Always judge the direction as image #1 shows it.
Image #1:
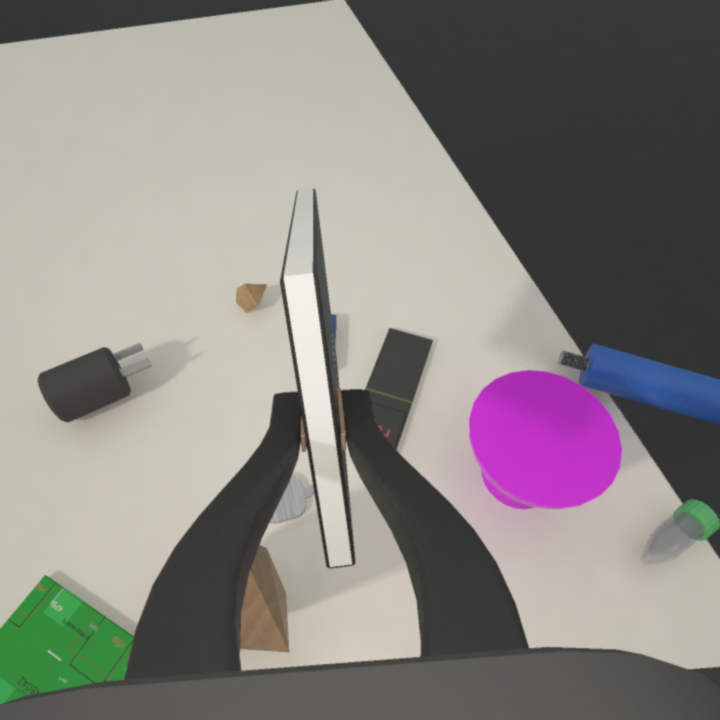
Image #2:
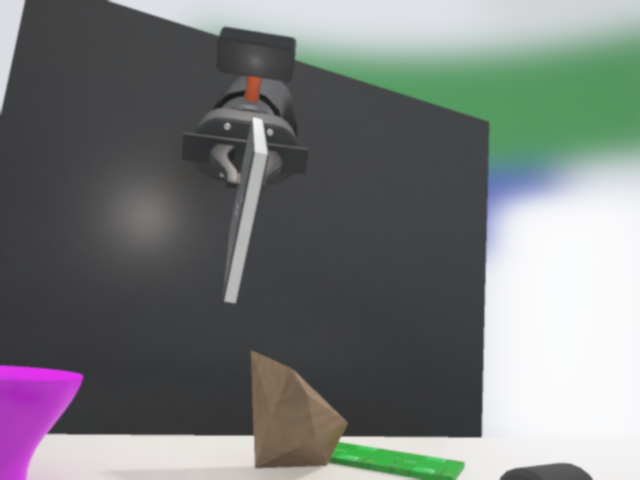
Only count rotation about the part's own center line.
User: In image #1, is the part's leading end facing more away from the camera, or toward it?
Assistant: Away

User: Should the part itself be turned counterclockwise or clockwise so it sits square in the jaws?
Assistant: Clockwise
